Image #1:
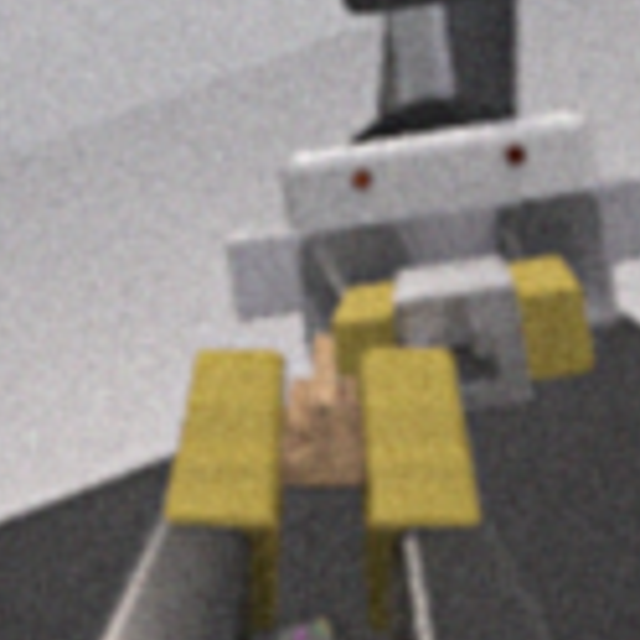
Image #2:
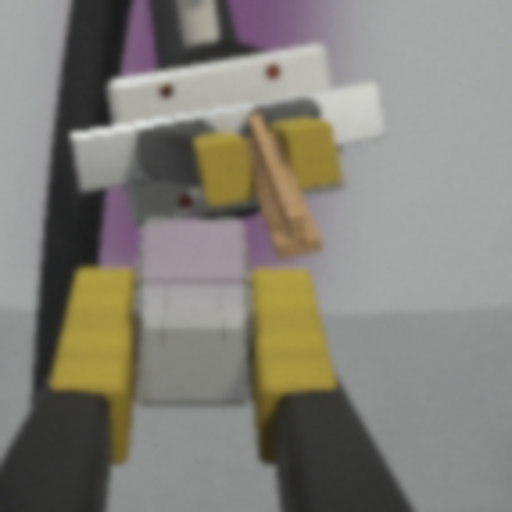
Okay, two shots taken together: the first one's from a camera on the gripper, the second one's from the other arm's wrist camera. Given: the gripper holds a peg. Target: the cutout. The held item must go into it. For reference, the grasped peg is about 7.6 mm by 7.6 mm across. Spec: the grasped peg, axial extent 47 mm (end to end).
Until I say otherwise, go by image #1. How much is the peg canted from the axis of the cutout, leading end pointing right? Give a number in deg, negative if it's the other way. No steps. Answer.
-4
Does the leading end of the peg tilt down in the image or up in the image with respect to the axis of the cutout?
down
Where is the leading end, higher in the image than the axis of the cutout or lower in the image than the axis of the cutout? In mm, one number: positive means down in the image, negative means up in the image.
0.7
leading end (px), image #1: (323, 366)
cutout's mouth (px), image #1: (462, 353)
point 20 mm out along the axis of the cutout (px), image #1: (466, 387)
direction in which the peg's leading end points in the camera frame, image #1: [0.01, 0.14, 0.99]
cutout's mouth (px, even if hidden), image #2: (193, 263)
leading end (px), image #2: (297, 236)
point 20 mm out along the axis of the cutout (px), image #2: (193, 211)
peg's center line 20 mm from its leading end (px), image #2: (277, 185)
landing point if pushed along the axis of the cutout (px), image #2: (301, 251)
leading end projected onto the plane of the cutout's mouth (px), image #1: (327, 358)
